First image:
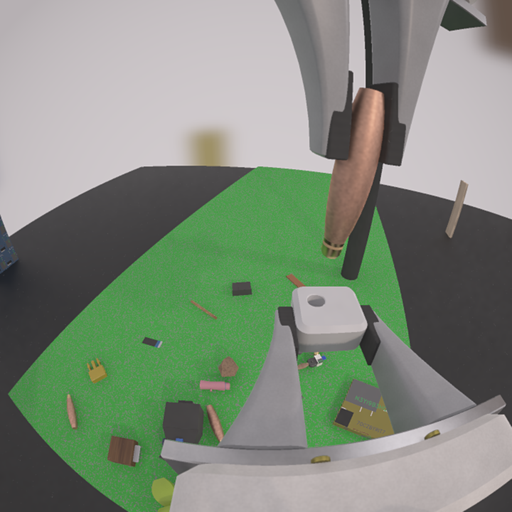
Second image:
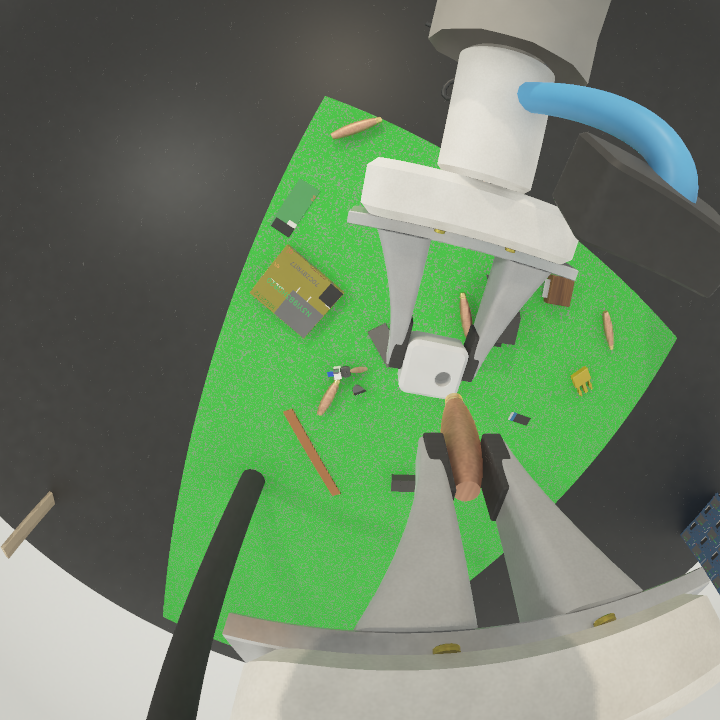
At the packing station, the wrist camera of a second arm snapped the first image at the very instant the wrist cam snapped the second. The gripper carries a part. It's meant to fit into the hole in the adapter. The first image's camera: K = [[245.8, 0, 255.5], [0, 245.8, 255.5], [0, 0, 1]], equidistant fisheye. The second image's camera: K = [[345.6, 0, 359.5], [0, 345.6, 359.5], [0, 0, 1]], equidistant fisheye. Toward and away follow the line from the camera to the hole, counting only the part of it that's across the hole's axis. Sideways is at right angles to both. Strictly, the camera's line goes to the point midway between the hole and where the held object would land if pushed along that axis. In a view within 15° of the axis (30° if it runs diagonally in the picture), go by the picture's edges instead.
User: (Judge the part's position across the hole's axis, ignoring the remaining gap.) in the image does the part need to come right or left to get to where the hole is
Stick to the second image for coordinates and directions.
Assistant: left

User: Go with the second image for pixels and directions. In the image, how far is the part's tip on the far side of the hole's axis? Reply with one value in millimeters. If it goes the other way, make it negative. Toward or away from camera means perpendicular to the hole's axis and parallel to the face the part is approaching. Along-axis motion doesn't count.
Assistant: -4.1

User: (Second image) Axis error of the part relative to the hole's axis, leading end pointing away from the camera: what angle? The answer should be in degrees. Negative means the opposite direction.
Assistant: 6
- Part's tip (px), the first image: (329, 254)
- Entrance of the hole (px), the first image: (316, 300)
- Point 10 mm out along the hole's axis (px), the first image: (319, 283)
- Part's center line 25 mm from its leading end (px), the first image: (347, 196)
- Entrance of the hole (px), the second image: (443, 379)
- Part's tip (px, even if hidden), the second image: (453, 399)
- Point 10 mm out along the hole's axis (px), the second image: (446, 388)
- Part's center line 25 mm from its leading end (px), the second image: (458, 427)
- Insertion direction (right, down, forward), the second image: [0.06, -0.41, 0.91]
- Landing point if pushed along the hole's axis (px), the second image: (443, 372)
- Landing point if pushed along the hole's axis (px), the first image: (319, 306)
